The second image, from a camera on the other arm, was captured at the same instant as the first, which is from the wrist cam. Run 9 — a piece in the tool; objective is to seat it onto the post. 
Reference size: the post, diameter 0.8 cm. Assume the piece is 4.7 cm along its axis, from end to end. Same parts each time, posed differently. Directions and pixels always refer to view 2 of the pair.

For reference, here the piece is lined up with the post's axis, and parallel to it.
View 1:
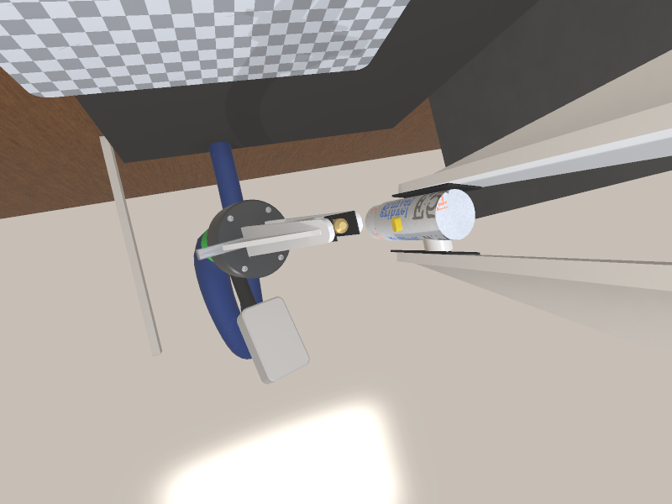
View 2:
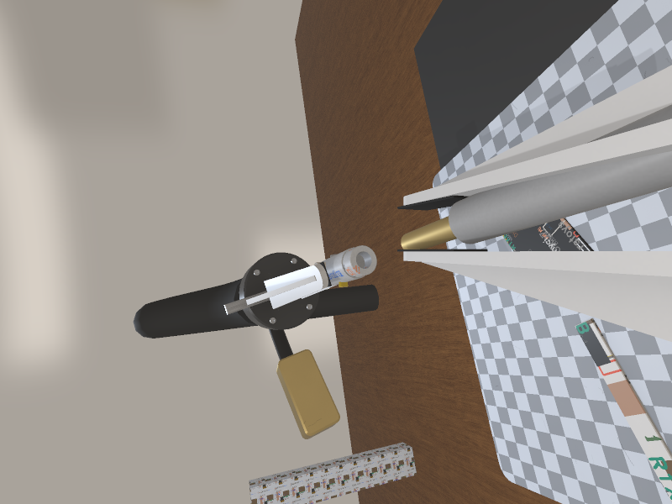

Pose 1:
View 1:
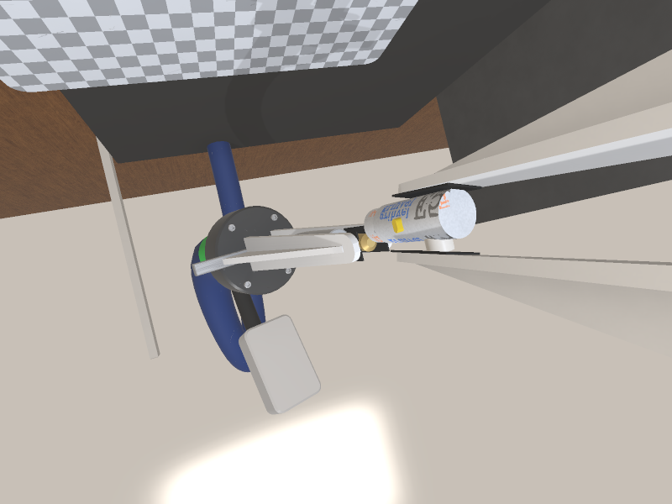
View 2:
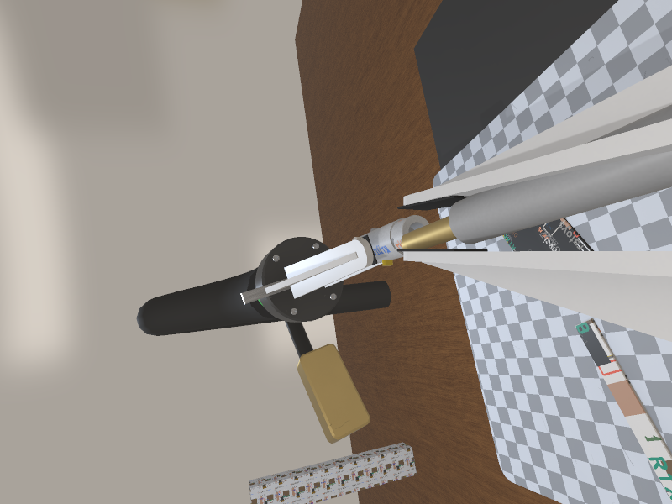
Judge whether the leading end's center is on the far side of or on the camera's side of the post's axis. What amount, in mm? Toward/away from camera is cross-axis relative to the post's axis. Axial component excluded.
7 mm to the far side
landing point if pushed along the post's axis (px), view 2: (418, 232)
